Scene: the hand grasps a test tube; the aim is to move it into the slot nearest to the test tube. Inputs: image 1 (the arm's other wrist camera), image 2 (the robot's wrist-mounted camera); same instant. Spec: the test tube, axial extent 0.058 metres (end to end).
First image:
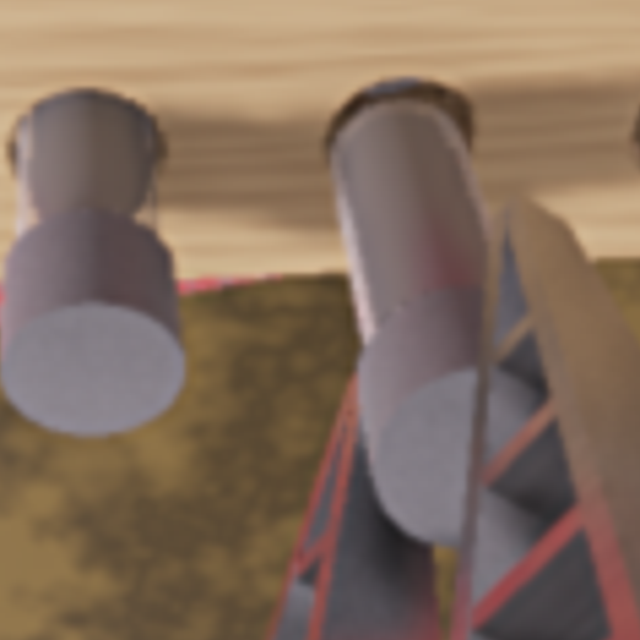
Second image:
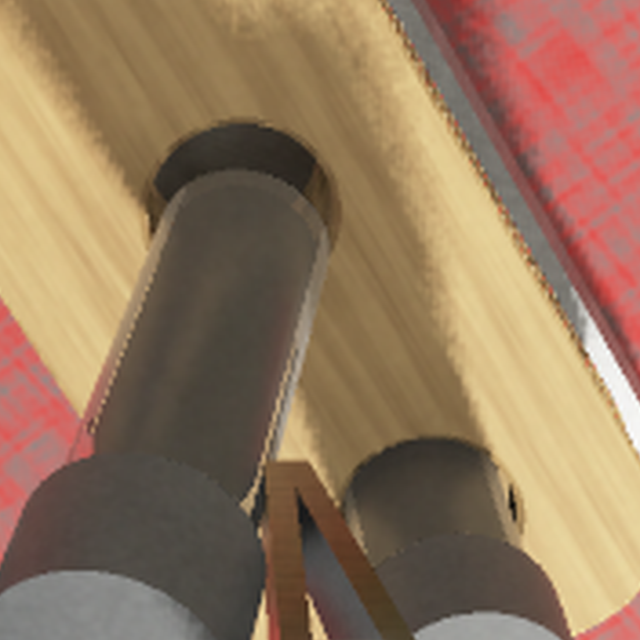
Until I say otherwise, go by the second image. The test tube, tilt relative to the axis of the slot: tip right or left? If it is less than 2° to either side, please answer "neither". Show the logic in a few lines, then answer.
Tip at [245, 240]
50 mm back along its center line: [124, 607]
If it were straight, that would be at [282, 508]
The difference has a component of 171.9 px left
At about 15.35 px/mm, that's 171.9 / 15.35 = 11.2 mm
Its tail end leans asin(11.2 / 50) = 13° that way, so its tip points right
Answer: Right
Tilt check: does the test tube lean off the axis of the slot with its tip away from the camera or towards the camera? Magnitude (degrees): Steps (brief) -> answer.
Tip at [245, 240]
50 mm back along its center line: [124, 607]
If it were straight, that would be at [282, 508]
The difference has a component of 90.1 px away from the camera
At about 13.66 px/mm, that's 90.1 / 13.66 = 6.6 mm
Its tail end leans asin(6.6 / 50) = 8° that way, so its tip points towards the camera
Answer: Towards, 8°
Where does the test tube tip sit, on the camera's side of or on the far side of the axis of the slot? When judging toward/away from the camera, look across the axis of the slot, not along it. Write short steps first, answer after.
The second image: tip at [245, 240], slot at [240, 215]
The first image: tip at [397, 158], slot at [402, 140]
Let g be the gap along the axis, d the offset away from the second image's camera, and s the offset to the right in the second image
s ≈ 0.1 mm
In the second image it looks 2.1 mm out along the axis: 0.34 g + 0.94 d = 2.1
In the first image it looks 1.8 mm out along the axis: 0.64 g - 0.45 d + 0.62 s = 1.8
Solving: g = 3.4 mm, d = 1.0 mm
Answer: Far side
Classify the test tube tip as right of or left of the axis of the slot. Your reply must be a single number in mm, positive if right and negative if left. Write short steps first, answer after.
Tip at [245, 240], slot at [240, 215]
Gap along the axis ≈ 3.4 mm
Pushed straight in, it lands at [243, 226]
Its miss has a component of 1.7 px right
Scale that way ≈ 11.75 px/mm
Offset = 1.7 / 11.75 = 0.1 mm
Answer: 0.1
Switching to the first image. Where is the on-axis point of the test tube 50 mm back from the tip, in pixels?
[467, 410]
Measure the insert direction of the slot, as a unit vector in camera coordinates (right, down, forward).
[-0.16, -0.63, 0.76]
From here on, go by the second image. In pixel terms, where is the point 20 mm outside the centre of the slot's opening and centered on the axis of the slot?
[252, 301]
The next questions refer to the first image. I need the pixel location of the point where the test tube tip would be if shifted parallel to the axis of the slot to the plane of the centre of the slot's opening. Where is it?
[393, 138]
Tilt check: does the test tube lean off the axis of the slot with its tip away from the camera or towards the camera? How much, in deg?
Away, 15°
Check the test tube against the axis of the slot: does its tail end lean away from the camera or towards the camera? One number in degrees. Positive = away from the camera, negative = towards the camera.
-15
